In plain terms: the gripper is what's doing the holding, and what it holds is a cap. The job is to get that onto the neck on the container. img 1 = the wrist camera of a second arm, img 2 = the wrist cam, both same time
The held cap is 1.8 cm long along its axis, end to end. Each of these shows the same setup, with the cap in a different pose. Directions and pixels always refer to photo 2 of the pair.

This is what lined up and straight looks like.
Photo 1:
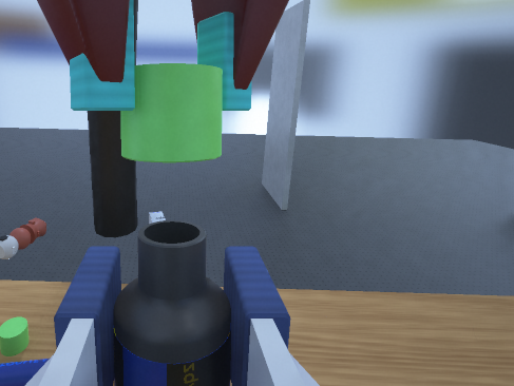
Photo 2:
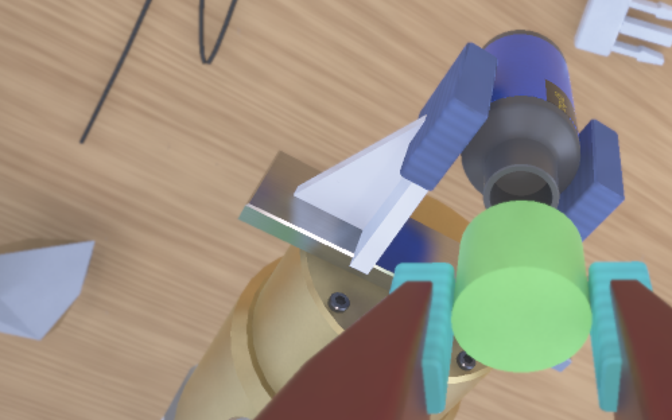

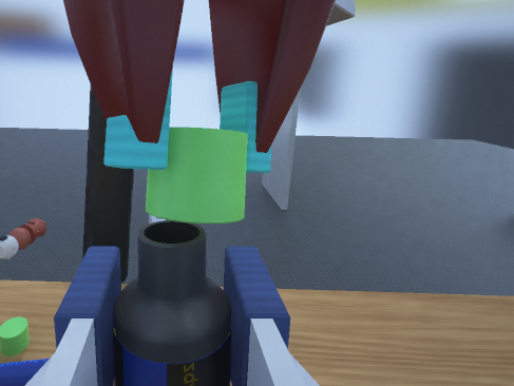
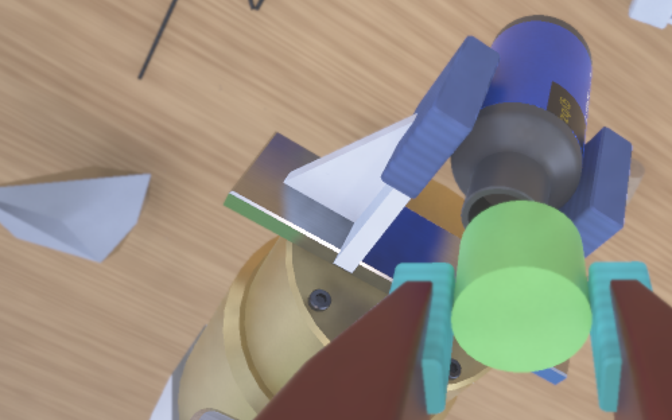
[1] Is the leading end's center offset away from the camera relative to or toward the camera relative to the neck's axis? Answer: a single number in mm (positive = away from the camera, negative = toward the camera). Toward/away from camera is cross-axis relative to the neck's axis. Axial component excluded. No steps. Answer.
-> 2.2
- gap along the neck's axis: 4.2 mm

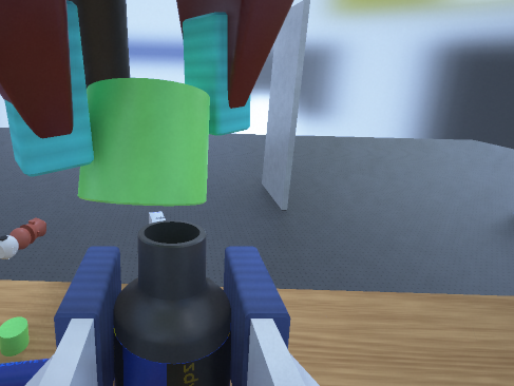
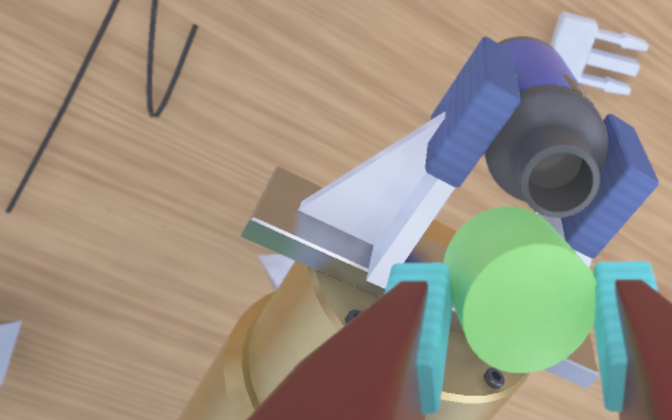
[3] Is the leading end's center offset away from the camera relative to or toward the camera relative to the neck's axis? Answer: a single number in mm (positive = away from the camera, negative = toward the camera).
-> 6.3
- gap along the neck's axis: 11.8 mm

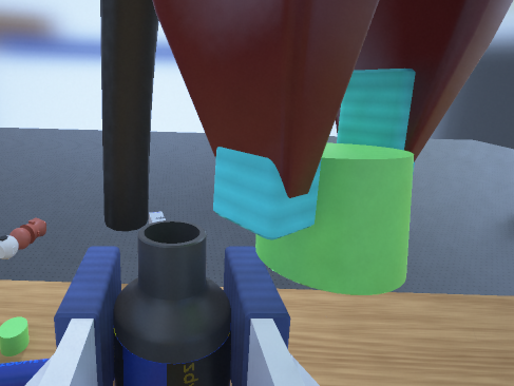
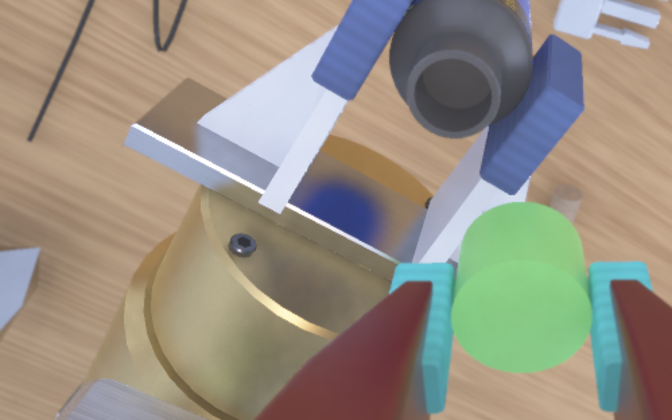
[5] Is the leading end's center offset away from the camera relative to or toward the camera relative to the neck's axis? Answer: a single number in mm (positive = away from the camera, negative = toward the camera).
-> 27.5
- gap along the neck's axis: 2.6 mm
